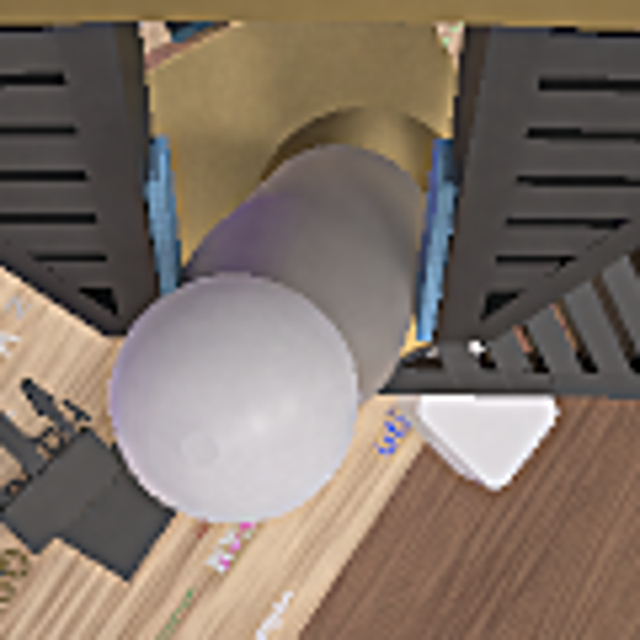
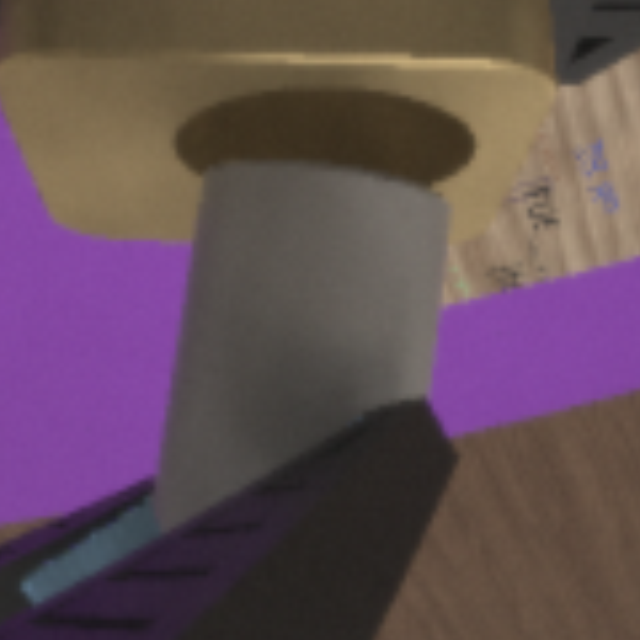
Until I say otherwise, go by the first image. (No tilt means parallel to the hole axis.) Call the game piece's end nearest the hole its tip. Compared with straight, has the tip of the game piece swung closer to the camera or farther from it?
farther

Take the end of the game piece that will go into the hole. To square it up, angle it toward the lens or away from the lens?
Toward the lens

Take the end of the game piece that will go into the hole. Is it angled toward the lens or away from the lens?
Away from the lens

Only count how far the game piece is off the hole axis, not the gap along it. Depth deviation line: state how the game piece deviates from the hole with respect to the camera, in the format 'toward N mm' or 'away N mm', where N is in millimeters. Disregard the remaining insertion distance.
away 1 mm

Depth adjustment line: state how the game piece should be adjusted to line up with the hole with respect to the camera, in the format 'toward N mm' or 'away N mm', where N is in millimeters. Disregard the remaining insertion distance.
toward 1 mm

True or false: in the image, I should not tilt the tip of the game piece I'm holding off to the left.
False

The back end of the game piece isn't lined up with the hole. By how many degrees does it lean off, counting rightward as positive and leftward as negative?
-11°

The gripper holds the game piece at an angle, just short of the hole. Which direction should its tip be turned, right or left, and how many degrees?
Left, 11 degrees

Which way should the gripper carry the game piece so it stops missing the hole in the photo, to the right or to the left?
It should carry it to the right.

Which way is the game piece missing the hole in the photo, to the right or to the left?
It's missing it to the left.

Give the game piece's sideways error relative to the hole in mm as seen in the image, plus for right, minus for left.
-2 mm
